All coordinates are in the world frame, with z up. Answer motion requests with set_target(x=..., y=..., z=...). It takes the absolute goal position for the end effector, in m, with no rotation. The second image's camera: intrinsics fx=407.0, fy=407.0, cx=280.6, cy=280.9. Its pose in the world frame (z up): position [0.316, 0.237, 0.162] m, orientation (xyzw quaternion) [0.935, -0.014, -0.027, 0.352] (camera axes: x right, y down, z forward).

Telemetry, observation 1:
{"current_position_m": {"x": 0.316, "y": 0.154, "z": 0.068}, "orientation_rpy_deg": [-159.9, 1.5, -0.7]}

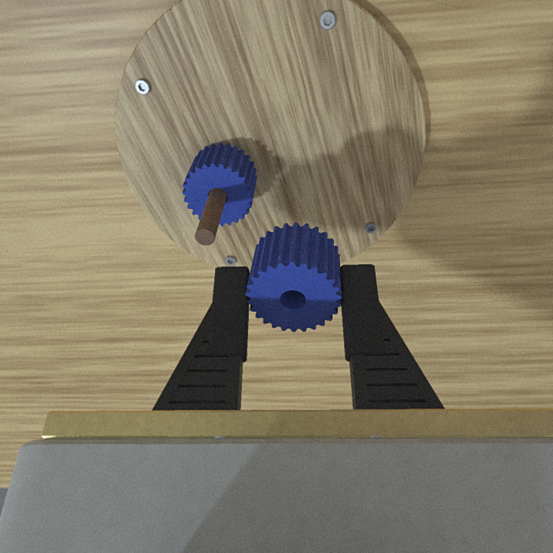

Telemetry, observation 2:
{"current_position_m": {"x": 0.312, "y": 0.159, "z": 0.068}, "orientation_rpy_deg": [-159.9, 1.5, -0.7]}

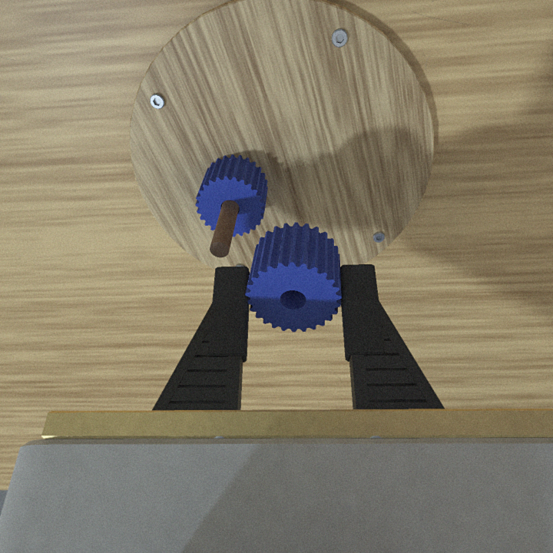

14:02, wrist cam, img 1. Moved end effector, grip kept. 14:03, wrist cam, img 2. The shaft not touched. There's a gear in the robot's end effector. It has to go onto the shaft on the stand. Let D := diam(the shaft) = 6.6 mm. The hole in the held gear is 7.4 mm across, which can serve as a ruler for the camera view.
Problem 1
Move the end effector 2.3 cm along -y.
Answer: set_target(x=0.312, y=0.136, z=0.068)
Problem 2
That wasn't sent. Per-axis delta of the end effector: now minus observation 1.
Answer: {"x": -0.004, "y": 0.005, "z": 0.000}
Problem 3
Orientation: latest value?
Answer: [-159.9, 1.5, -0.7]
